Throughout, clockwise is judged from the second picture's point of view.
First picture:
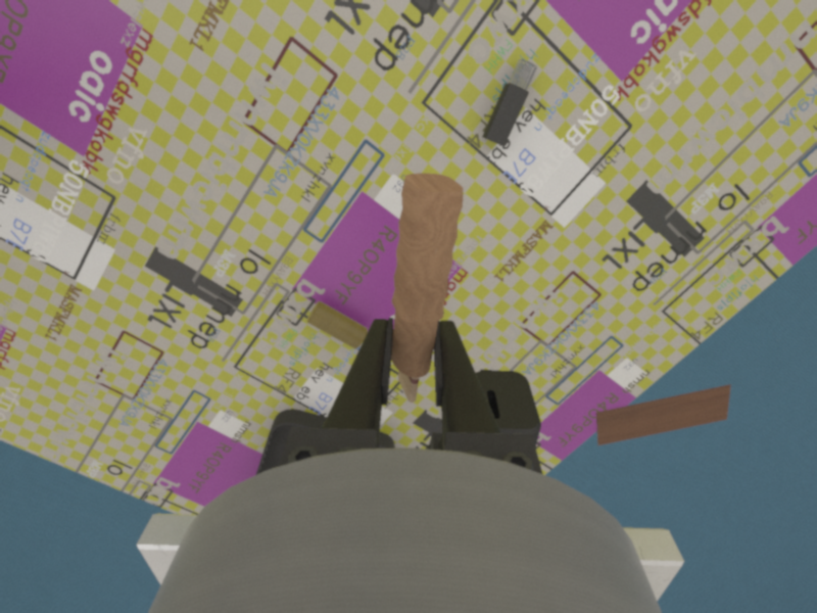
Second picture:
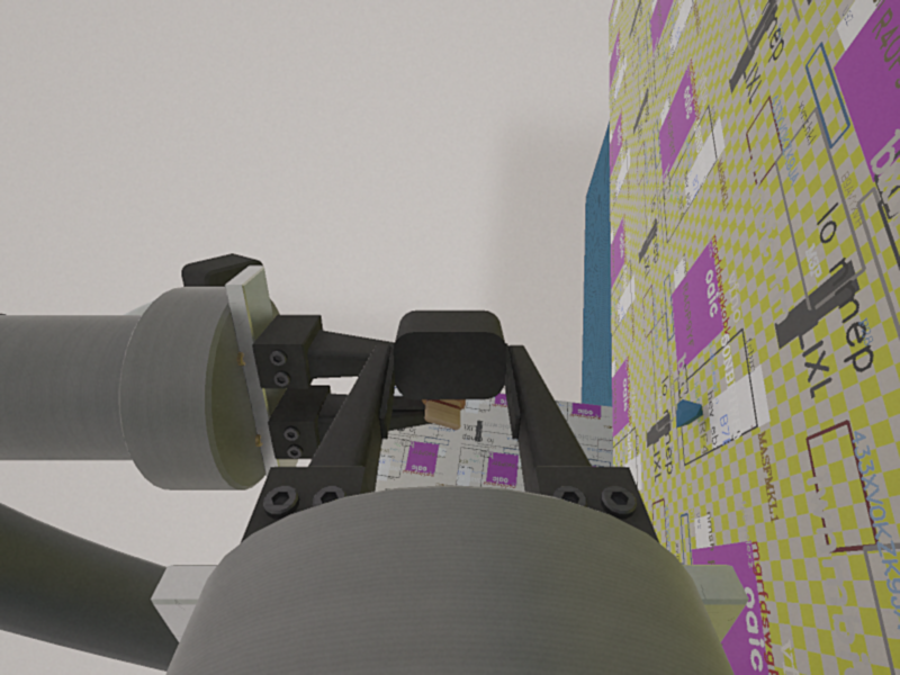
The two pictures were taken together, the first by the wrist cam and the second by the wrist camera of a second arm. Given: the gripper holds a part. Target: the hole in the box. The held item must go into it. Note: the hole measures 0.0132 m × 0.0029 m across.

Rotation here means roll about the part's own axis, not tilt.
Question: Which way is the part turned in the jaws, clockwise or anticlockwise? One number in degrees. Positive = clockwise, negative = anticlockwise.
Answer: 20.8
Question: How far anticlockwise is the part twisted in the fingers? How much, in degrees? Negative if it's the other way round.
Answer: -20.8
